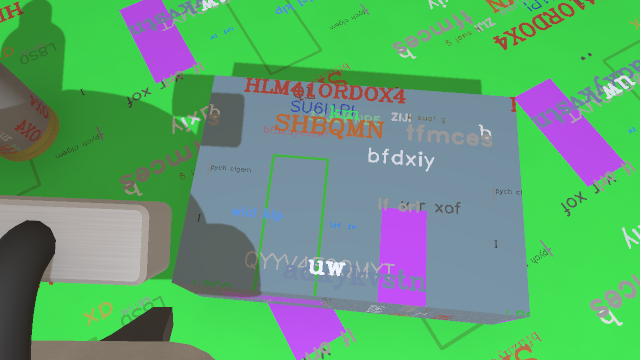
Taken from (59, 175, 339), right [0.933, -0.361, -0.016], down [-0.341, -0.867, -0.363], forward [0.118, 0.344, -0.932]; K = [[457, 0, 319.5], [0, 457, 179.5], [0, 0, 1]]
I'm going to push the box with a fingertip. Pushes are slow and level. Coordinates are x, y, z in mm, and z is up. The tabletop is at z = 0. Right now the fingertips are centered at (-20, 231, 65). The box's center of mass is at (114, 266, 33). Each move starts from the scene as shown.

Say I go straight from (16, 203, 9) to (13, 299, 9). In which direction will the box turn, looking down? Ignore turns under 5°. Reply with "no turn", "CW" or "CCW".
CW

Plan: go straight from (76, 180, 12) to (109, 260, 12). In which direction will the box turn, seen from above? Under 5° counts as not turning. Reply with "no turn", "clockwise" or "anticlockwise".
no turn

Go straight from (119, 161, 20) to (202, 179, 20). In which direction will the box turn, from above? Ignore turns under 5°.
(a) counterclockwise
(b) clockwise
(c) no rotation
a

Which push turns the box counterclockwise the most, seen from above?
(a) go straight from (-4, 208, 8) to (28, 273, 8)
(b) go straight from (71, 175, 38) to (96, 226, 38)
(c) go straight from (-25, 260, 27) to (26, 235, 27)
(c)

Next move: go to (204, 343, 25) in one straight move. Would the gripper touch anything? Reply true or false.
true

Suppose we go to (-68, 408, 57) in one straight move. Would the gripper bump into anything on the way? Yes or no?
No

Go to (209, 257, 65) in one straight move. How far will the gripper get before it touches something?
About 28 mm
